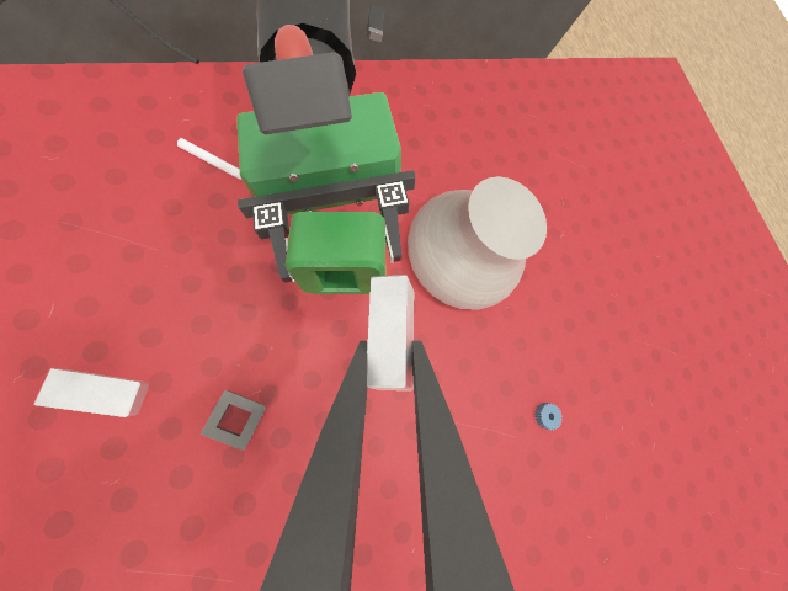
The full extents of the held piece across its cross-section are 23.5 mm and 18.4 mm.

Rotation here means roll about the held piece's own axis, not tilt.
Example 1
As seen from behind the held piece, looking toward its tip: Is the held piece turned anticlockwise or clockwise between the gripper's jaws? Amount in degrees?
12 deg anticlockwise

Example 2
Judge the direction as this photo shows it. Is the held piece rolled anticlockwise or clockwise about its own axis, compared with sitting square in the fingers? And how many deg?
12 deg anticlockwise

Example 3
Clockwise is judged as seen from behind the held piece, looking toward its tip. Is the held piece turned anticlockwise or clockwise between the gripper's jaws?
Anticlockwise

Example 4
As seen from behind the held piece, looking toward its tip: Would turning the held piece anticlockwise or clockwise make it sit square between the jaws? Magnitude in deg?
12 deg clockwise
